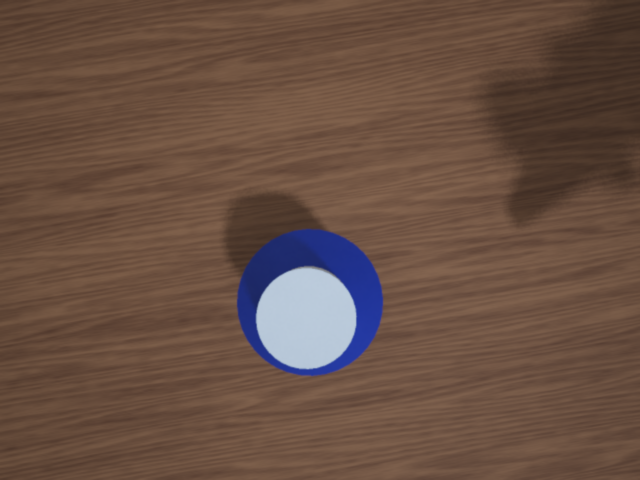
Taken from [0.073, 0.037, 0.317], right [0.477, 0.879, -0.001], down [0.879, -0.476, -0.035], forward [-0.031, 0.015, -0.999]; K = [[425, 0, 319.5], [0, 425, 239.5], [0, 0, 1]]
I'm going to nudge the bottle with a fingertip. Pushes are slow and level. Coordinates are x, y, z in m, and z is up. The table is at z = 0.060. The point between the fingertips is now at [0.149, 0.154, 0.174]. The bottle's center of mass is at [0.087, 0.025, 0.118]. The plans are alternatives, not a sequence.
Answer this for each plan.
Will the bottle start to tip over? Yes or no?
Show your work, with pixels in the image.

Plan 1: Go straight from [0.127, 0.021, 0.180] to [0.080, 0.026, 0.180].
Center of mass: [312, 292]
Path: [356, 428] to [299, 288]
The push is 0.120 m up, and the edge of the base is 0.028 m past the center of mass.
Tipping takes table friction over about 0.2, and most tables have more.
Answer: Yes

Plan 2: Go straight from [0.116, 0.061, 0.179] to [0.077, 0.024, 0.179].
Center of mass: [312, 292]
Path: [447, 336] to [289, 283]
The push is 0.119 m up, and the edge of the base is 0.027 m past the center of mass.
Tipping takes table friction over about 0.2, and most tables have more.
Answer: Yes
